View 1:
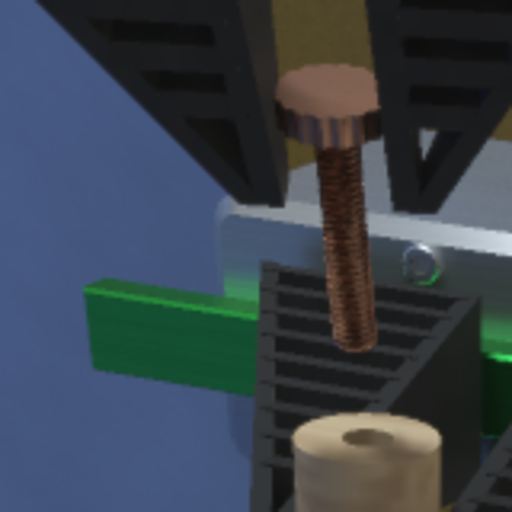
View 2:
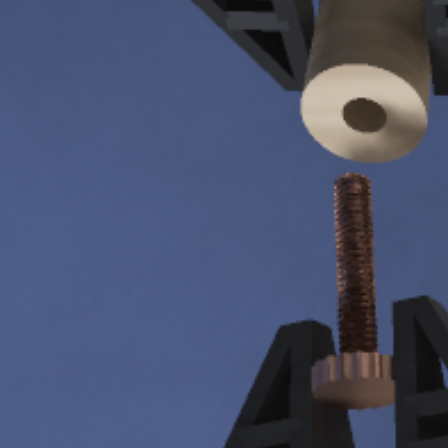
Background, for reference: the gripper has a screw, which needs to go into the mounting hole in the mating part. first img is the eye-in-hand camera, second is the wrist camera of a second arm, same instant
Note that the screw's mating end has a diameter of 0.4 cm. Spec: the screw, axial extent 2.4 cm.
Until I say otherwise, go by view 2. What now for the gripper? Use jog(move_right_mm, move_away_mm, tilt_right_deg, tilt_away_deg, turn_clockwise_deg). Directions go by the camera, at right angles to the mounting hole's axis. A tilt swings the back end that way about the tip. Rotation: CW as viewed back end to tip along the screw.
jog(0.3, -1.0, -8, -16, 0)
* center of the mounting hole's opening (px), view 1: (367,437)
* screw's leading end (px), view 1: (355,340)
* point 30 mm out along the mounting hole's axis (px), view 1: (360,113)
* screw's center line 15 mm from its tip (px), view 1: (341,194)
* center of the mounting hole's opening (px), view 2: (364,115)
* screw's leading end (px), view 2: (352,181)
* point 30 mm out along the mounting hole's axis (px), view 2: (337,318)
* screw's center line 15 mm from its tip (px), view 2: (357,308)
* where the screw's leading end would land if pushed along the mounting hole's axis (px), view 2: (360,122)
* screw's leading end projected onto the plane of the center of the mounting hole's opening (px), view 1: (357,439)
